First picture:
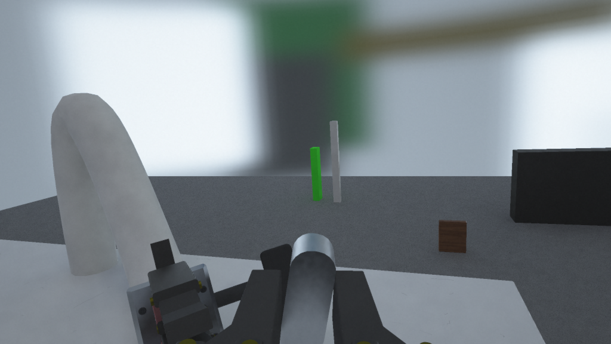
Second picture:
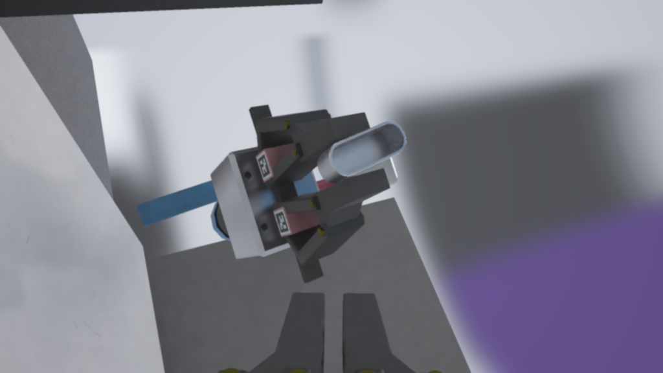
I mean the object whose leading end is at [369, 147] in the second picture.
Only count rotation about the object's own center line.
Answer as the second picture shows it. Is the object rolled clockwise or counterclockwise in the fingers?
counterclockwise
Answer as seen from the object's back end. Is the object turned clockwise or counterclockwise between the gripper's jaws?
clockwise
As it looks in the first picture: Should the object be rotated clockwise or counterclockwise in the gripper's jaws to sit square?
counterclockwise
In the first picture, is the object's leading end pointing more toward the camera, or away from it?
away
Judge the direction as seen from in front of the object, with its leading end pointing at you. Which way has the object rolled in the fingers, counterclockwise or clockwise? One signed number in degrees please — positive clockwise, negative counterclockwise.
-8
